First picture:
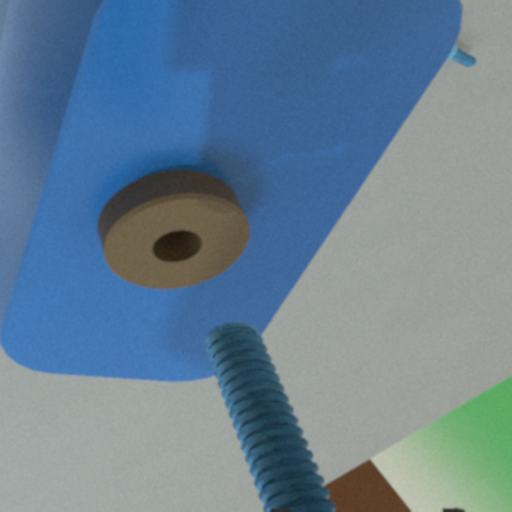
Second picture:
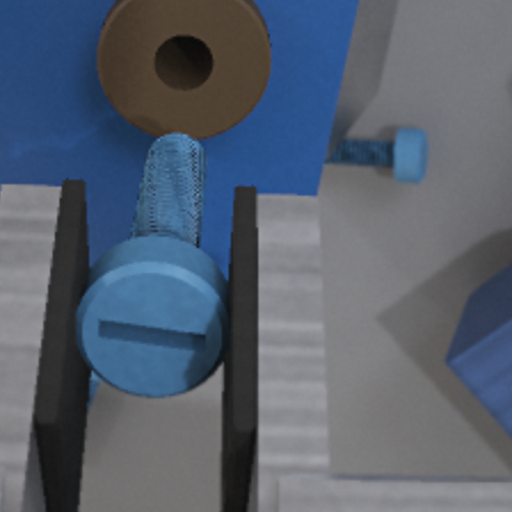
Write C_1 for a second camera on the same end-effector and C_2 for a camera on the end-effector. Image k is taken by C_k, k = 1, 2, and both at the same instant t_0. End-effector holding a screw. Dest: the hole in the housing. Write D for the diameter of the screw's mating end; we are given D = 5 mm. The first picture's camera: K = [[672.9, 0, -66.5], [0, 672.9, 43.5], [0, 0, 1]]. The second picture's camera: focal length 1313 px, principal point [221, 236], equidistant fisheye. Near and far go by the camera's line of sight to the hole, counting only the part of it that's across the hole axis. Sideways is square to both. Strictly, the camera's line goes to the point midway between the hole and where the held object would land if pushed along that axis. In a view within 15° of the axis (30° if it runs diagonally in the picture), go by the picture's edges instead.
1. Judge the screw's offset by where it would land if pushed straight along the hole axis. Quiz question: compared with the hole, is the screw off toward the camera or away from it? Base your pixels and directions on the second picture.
Away from it

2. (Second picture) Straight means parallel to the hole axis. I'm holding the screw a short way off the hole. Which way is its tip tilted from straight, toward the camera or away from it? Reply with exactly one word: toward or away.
away

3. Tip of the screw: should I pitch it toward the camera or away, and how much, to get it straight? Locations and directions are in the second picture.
Toward, 3°

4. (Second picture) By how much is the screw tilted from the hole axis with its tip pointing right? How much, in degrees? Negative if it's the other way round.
1
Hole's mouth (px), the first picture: [177, 246]
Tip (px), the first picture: [230, 335]
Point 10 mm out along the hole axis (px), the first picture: [208, 331]
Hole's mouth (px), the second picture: [183, 62]
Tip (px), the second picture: [176, 160]
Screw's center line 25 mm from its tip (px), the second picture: [156, 301]
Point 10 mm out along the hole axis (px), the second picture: [180, 103]
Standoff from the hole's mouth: 12.9 mm
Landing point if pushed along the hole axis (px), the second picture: [181, 102]
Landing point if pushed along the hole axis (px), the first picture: [185, 222]
